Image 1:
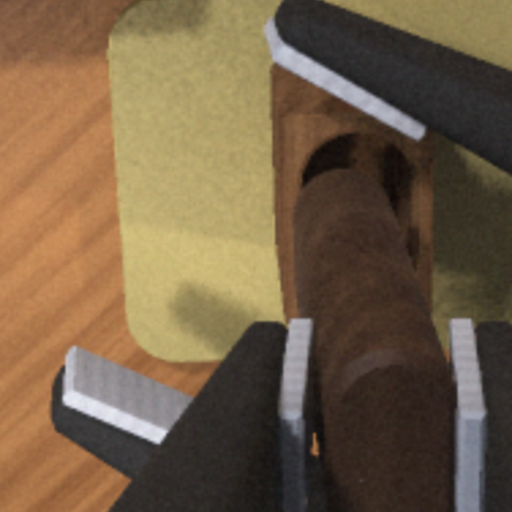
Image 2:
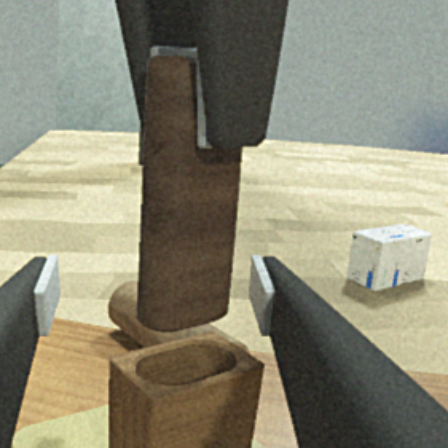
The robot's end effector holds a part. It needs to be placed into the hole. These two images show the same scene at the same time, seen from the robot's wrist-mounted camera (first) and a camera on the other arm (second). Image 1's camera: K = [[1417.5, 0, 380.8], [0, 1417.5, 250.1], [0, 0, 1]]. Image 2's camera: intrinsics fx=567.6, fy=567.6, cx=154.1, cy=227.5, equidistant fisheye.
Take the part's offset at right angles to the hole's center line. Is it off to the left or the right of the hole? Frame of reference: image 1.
left
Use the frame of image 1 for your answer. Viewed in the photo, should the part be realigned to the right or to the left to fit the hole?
Right
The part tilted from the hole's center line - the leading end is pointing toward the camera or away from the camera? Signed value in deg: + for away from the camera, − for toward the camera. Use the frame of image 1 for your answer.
0
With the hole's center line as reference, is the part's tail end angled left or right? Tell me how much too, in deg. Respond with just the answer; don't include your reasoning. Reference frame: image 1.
0 deg
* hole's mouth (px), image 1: [358, 222]
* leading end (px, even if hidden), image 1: [341, 248]
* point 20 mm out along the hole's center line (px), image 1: [372, 275]
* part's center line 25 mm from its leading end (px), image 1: [359, 323]
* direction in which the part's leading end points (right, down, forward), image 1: [-0.11, -0.35, 0.93]
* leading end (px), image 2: [182, 317]
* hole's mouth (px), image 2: [187, 361]
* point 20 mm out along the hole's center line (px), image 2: [193, 282]
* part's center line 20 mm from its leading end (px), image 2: [188, 235]
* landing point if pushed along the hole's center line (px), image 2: [180, 355]
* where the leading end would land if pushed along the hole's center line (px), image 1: [335, 223]
